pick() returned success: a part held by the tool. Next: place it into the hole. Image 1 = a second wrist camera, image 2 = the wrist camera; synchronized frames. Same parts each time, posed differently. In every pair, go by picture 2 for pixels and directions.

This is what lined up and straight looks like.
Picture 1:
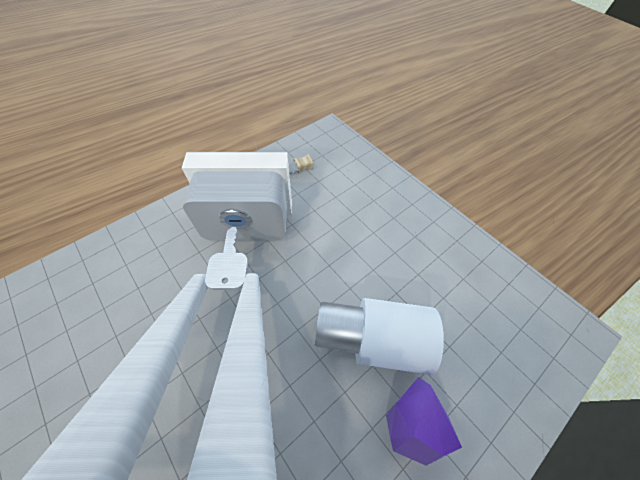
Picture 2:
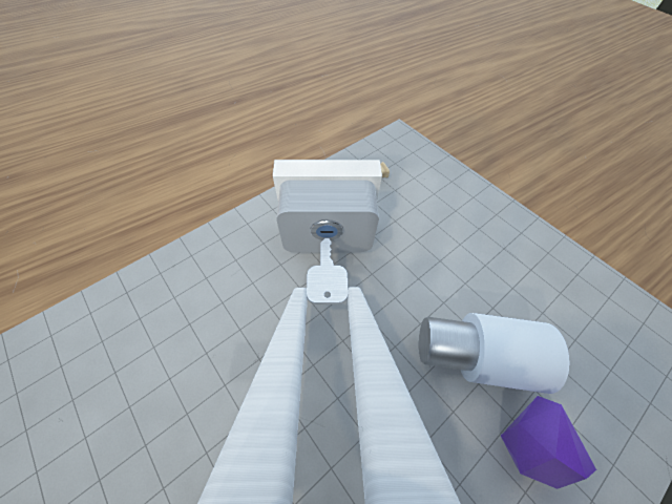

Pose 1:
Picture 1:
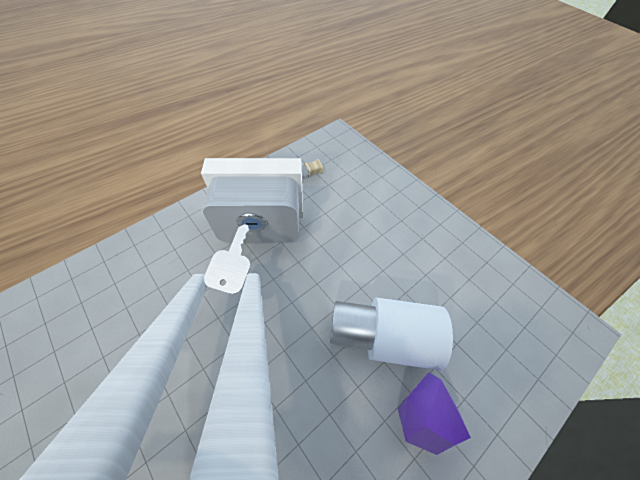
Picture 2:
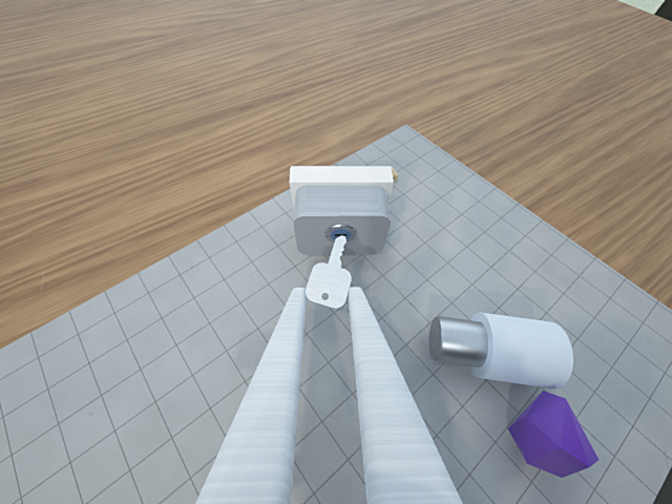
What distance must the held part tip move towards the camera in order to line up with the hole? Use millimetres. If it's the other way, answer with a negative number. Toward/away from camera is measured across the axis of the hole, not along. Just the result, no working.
-15.1
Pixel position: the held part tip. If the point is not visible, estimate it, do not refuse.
(343, 236)
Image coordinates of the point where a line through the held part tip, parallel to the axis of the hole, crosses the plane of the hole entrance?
(342, 220)

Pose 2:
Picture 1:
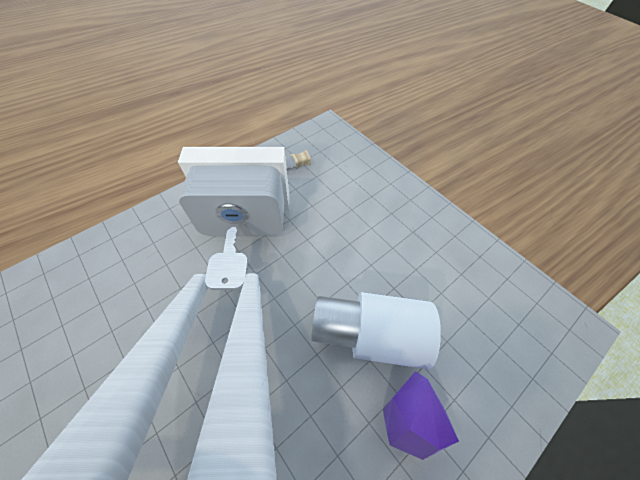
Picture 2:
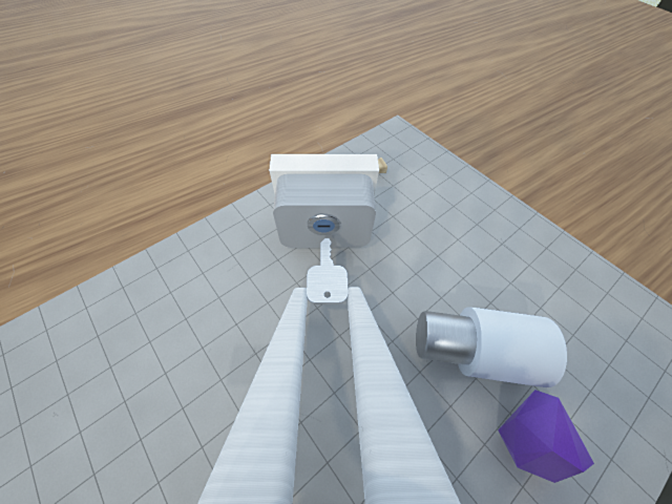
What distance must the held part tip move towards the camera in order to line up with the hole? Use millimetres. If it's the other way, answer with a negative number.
2.5
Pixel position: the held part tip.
(326, 239)
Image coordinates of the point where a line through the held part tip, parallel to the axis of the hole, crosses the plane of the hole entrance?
(326, 228)

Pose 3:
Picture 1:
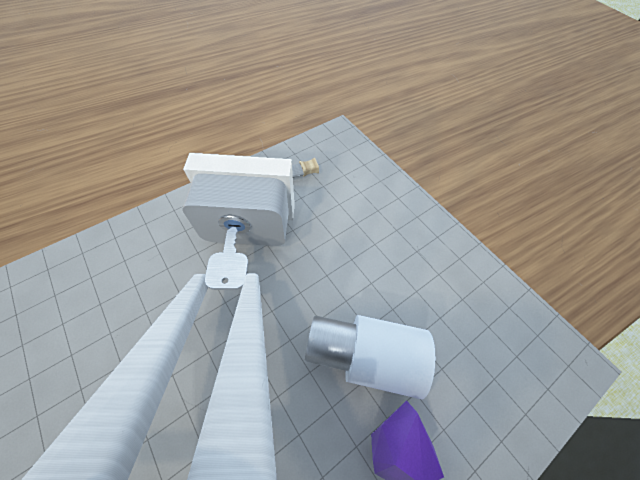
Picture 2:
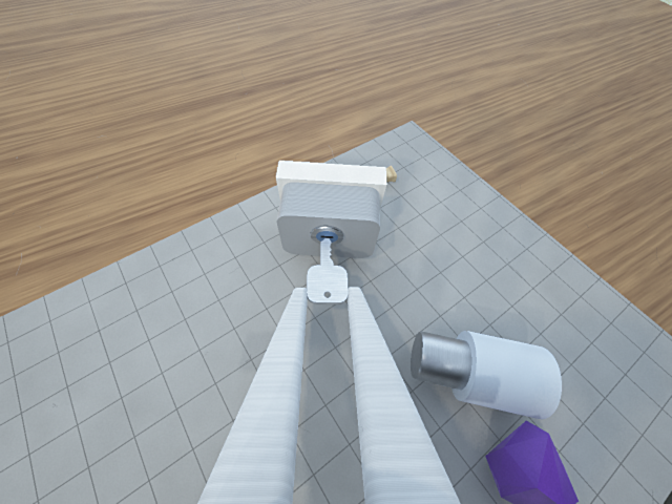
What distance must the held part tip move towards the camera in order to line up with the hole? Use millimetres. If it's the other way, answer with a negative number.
0.0
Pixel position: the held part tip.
(326, 239)
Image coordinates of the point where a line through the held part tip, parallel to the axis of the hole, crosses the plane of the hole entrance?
(327, 237)

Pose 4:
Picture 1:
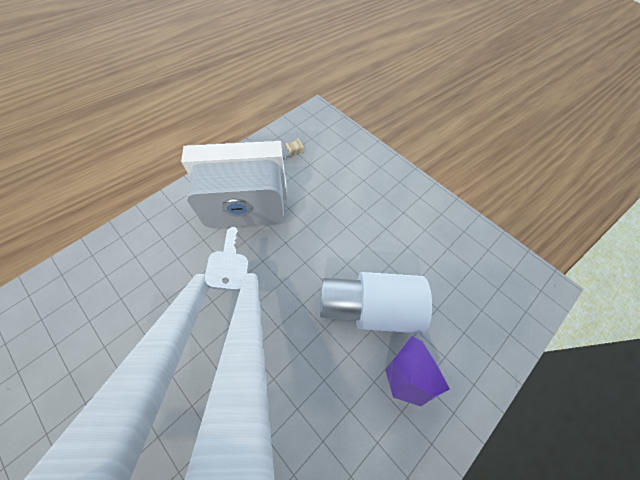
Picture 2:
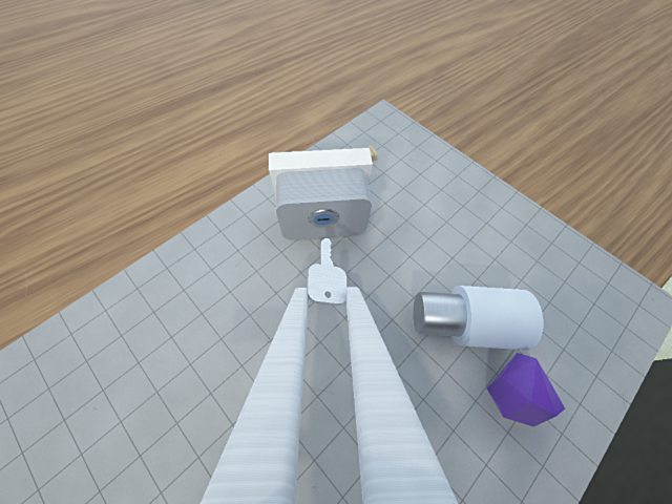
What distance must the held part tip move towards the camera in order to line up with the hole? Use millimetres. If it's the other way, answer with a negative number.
-7.6
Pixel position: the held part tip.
(326, 239)
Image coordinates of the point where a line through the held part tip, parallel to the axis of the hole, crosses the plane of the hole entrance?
(324, 213)

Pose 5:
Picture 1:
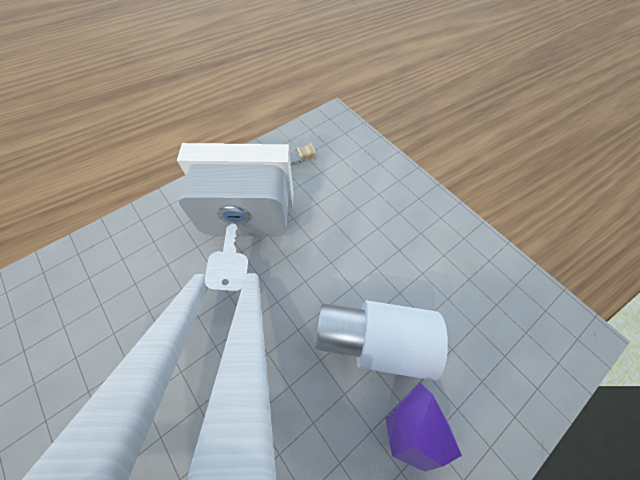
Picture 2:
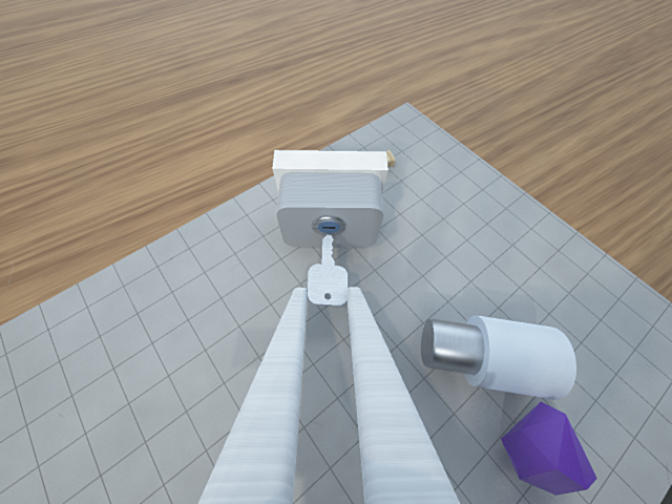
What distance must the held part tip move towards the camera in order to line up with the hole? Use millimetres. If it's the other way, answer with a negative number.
2.0
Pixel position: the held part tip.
(328, 235)
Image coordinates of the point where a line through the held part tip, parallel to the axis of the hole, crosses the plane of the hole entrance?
(329, 229)
